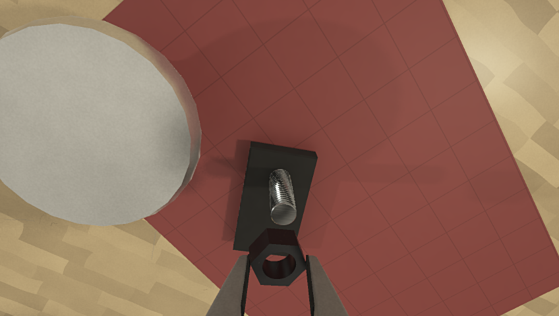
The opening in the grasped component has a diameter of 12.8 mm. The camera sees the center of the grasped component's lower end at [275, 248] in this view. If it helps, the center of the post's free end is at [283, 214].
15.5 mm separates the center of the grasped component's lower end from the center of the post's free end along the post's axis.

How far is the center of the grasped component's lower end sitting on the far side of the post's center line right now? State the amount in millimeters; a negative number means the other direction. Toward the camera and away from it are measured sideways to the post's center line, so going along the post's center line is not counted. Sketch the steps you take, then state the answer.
Leading end at [275, 248], post at [283, 214]
Gap along the axis ≈ 15.5 mm
Pushed straight on, it lands at [274, 226]
Its miss has a component of 10.7 px farther from the camera
Scale that way ≈ 1.9 px/mm
Offset = 10.7 / 1.9 = 5.6 mm
=> 5.6

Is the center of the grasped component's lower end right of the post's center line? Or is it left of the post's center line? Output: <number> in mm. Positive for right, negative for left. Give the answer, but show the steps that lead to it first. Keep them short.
Leading end at [275, 248], post at [283, 214]
Gap along the axis ≈ 15.5 mm
Pushed straight on, it lands at [274, 226]
Its miss has a component of 10.0 px left
Scale that way ≈ 2.24 px/mm
Offset = 10.0 / 2.24 = 4.5 mm
=> -4.5

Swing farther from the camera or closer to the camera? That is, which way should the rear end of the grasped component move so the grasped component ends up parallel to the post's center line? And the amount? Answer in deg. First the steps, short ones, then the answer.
If it were straight, the grasped component would be seen about 38° from end-on
It's seen about 39° from end-on
Its rear end leans 39 - 38 = 1° farther from the camera, so its leading end points closer to the camera
=> 1 degree closer

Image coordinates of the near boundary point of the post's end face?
[282, 203]

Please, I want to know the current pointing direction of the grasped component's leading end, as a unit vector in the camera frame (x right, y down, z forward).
[-0.14, -0.38, 0.91]

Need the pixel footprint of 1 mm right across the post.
2.3

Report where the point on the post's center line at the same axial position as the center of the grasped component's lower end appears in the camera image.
[286, 236]

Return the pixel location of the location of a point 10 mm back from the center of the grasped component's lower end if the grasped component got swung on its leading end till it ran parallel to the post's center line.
[276, 265]
